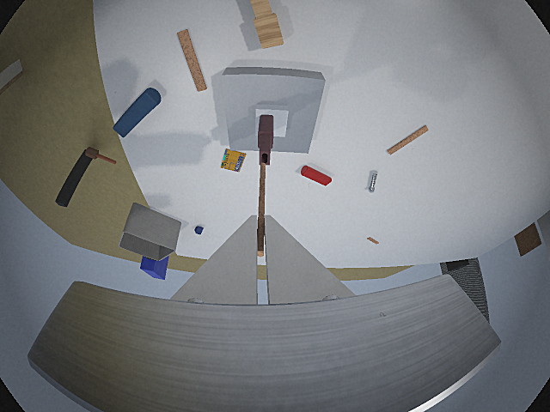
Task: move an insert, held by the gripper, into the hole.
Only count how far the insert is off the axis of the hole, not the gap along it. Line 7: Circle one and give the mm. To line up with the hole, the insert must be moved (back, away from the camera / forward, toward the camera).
Forward, toward the camera, 2 mm
